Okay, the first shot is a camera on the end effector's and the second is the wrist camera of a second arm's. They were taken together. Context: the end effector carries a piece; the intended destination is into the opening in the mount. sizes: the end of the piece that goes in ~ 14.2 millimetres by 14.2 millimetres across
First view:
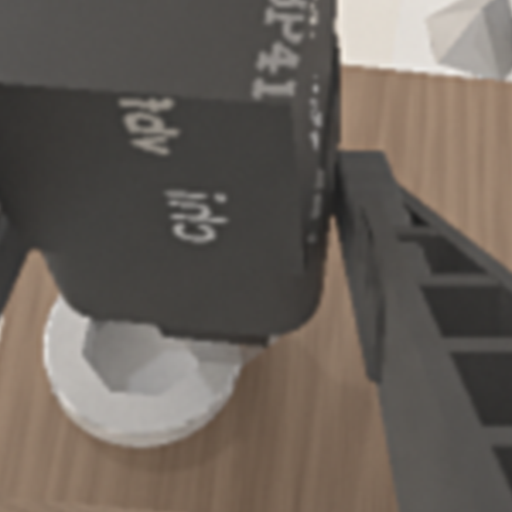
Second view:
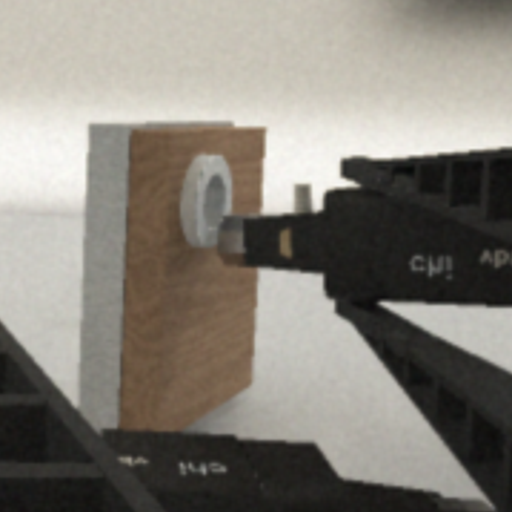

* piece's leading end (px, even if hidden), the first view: (228, 313)
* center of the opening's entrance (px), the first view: (143, 338)
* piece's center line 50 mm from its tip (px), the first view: (184, 102)
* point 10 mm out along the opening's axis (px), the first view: (139, 307)
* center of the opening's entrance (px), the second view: (214, 201)
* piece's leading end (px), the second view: (227, 239)
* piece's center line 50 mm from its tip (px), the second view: (418, 241)
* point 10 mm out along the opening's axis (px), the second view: (249, 204)
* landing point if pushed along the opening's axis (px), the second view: (217, 238)
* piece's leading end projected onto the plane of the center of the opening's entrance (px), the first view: (228, 322)
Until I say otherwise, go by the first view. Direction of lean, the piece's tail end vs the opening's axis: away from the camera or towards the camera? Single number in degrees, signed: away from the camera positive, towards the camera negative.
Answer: 1
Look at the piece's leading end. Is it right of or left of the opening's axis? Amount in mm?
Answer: right, 11 mm
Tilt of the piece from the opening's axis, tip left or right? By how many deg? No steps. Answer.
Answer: right, 6°
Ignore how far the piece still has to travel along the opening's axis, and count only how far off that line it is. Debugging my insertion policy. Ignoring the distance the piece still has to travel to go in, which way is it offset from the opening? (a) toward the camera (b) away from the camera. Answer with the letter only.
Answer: b
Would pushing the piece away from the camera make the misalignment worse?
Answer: Yes
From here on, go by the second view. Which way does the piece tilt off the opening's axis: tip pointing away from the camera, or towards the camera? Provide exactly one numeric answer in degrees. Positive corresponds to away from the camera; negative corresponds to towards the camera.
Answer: 1
